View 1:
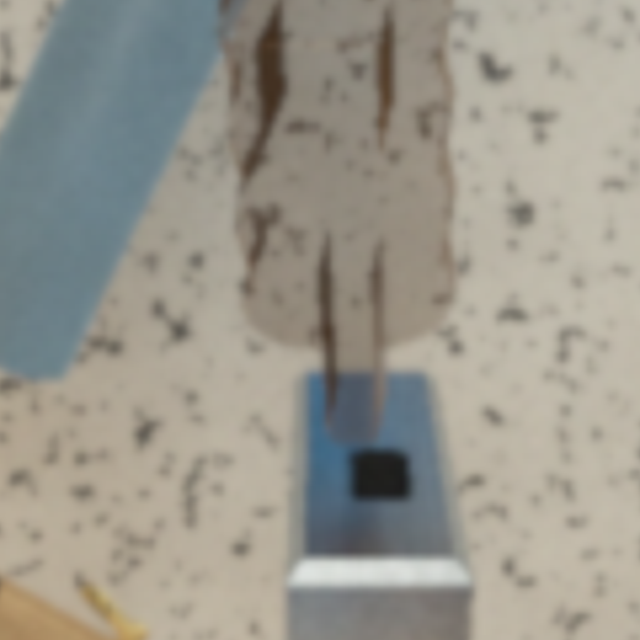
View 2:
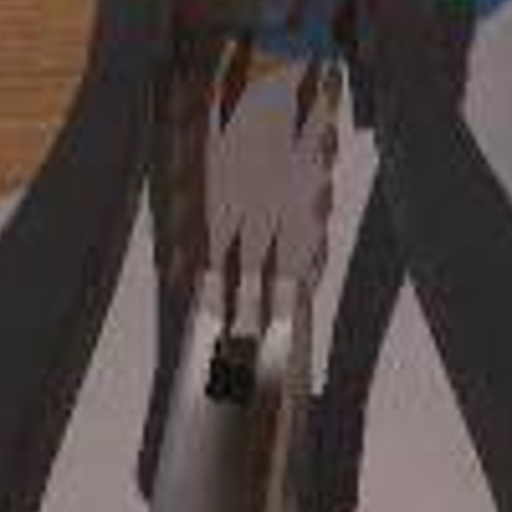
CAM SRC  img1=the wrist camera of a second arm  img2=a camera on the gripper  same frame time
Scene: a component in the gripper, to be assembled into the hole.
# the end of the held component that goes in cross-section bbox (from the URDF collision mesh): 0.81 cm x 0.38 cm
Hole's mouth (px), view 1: (380, 474)
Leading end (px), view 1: (357, 415)
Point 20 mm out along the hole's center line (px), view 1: (384, 227)
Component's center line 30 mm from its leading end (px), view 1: (339, 41)
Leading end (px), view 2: (246, 340)
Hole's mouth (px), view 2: (232, 368)
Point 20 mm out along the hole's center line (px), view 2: (221, 255)
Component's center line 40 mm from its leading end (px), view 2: (261, 25)
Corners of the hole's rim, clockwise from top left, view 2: (215, 333), (259, 336), (249, 404), (203, 400)
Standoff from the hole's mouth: 5.2 mm
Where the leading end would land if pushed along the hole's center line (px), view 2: (248, 367)
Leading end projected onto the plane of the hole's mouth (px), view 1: (357, 476)
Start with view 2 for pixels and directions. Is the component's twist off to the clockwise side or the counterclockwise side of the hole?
clockwise
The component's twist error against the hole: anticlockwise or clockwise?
The twist error is clockwise.
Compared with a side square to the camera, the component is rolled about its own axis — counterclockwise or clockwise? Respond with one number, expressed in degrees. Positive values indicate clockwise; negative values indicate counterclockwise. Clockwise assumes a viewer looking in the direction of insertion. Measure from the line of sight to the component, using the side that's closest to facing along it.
14
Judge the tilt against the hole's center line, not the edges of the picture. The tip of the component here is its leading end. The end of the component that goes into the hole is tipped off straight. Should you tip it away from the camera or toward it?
away
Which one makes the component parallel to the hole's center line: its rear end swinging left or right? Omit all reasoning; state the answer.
Left
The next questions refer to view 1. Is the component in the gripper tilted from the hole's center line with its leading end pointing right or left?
Right
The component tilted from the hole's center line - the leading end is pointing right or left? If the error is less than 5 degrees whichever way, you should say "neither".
neither
